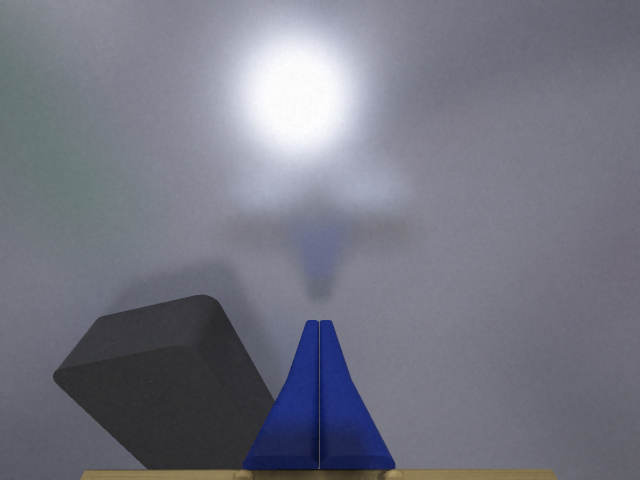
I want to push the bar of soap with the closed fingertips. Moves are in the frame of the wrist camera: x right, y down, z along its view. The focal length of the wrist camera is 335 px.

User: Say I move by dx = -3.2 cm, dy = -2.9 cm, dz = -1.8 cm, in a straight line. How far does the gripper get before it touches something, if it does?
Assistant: All the way
